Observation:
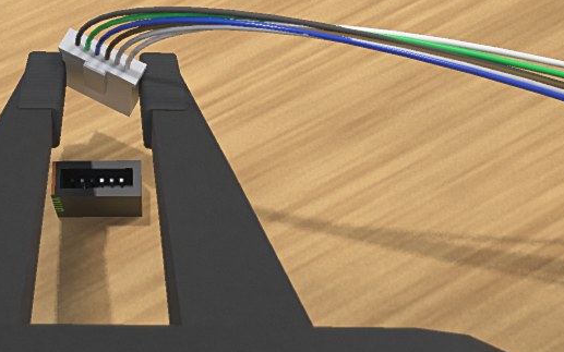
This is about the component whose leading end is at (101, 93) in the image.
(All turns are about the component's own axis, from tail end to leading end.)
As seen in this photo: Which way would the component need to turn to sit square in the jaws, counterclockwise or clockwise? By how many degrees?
counterclockwise, 27°
